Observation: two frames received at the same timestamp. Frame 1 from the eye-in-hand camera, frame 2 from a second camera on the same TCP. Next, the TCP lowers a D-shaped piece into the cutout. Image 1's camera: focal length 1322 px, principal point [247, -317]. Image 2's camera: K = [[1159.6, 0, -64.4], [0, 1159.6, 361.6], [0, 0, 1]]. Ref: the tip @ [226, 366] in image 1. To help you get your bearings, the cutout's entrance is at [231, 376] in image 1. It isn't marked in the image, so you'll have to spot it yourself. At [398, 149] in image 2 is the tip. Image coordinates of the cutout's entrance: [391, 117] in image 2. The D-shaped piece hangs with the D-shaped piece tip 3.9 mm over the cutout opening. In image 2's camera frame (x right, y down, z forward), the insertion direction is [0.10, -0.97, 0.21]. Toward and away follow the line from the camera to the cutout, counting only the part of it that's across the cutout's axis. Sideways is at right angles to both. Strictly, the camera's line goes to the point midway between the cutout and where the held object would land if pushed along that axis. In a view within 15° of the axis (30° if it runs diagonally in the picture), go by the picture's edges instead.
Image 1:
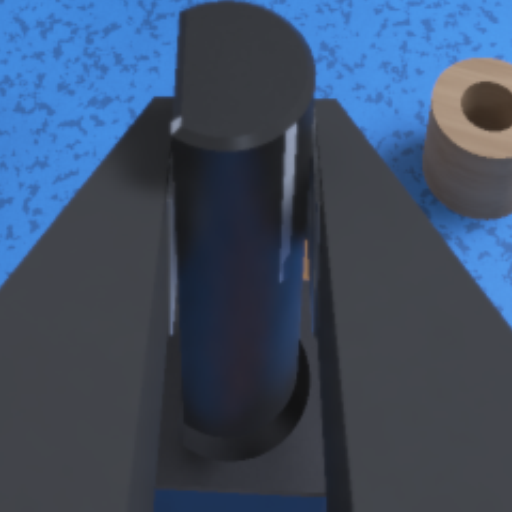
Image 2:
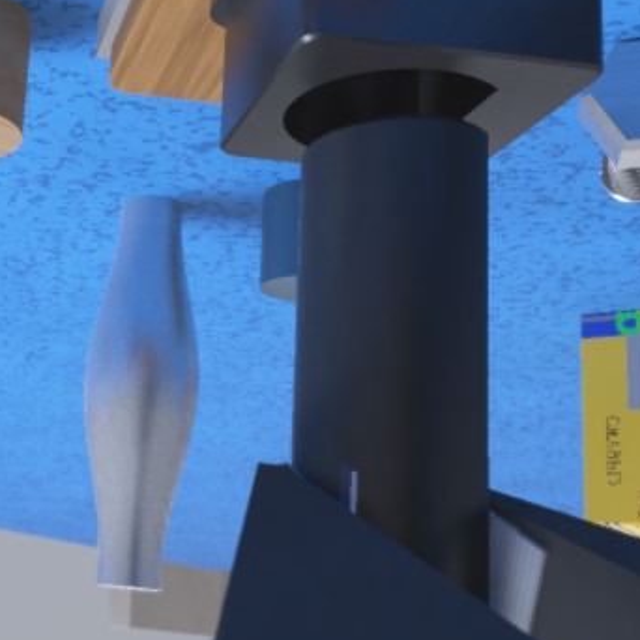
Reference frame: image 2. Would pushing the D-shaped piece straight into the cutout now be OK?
Yes. It's lined up and straight, so slide it straight in.
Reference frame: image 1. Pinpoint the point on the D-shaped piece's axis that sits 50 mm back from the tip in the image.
[226, 165]
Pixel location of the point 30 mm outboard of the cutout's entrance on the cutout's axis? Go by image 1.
[231, 267]
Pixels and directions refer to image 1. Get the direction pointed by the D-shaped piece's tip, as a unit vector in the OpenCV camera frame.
[-0.01, 0.80, 0.60]
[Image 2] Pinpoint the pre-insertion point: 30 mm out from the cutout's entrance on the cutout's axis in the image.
[387, 382]
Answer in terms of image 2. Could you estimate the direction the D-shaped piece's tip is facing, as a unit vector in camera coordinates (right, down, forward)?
[0.10, -0.97, 0.21]
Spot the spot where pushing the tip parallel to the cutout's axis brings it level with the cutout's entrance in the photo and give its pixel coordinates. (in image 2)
[399, 116]
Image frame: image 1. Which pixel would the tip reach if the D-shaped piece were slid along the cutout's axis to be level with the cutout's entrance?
[226, 379]
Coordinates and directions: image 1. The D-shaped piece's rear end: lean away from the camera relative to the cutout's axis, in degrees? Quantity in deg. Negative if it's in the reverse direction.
0
